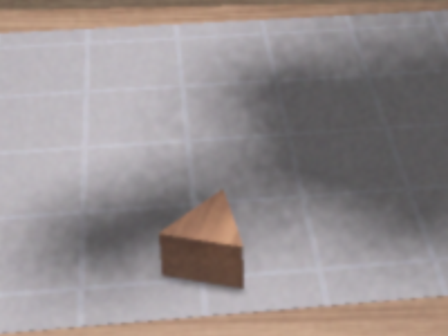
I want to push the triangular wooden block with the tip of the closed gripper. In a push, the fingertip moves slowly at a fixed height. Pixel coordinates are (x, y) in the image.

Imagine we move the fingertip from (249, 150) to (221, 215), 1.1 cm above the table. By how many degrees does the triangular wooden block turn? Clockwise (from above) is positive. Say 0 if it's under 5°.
0
